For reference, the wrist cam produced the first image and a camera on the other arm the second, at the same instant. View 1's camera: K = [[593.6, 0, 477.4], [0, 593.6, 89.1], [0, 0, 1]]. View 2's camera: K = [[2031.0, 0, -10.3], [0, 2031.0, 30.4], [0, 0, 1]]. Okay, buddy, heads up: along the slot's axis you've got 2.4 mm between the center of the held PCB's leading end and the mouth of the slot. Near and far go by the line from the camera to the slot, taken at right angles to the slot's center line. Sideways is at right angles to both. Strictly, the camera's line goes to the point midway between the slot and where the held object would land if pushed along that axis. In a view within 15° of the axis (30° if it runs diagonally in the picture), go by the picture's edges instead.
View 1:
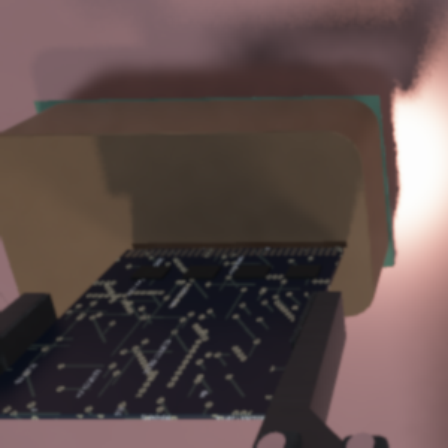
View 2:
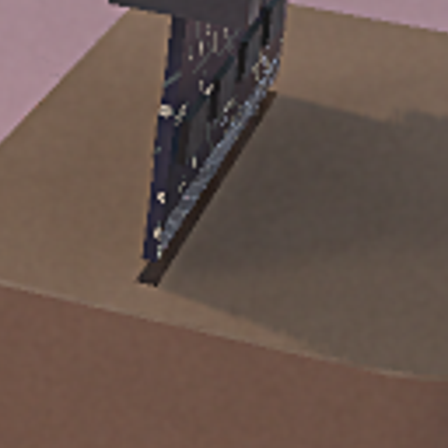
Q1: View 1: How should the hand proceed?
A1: It's lined up and straight, so guide it straight in.
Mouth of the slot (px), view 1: (239, 245)
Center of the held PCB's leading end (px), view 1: (235, 250)
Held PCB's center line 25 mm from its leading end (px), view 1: (196, 306)
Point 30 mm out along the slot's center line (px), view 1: (191, 313)
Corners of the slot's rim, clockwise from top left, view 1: (132, 243), (345, 241), (345, 248), (134, 249)
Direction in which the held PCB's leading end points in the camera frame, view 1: [0.02, -0.32, 0.95]
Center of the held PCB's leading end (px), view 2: (217, 157)
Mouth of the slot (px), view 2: (215, 175)
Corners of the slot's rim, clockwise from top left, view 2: (261, 90), (278, 93), (157, 284), (136, 279)
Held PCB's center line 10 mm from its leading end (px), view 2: (228, 79)
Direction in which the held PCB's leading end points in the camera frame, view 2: [-0.09, 0.94, 0.33]
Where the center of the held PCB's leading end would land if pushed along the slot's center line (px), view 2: (215, 175)
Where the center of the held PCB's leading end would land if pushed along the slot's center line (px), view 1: (239, 245)
